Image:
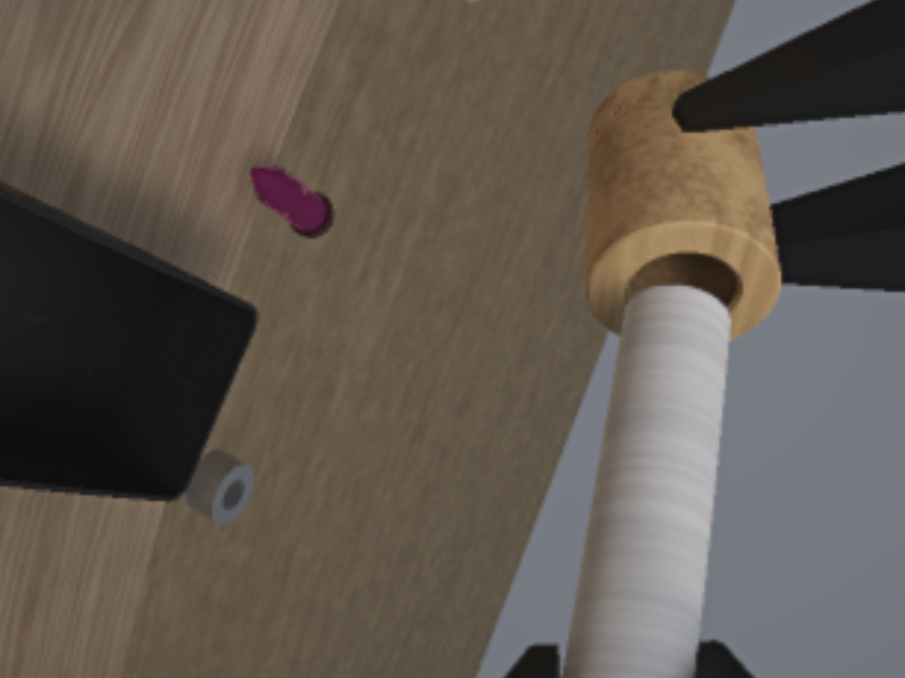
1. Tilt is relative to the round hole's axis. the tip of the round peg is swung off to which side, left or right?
right

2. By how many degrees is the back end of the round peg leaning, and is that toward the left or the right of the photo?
9.0°, toward the left.

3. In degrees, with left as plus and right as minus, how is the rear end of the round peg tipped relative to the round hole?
+9.0°

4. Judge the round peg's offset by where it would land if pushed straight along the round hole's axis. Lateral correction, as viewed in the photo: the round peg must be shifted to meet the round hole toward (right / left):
Right

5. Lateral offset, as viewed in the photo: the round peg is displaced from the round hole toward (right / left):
Left

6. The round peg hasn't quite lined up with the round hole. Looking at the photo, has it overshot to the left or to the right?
It has overshot to the left.

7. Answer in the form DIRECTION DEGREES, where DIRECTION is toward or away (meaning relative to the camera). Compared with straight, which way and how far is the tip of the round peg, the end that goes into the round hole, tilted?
toward 2.7

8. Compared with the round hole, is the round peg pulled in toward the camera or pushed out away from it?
Pushed out

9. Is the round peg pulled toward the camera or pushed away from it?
pushed

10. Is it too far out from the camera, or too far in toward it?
Too far out from the camera, 1 mm.
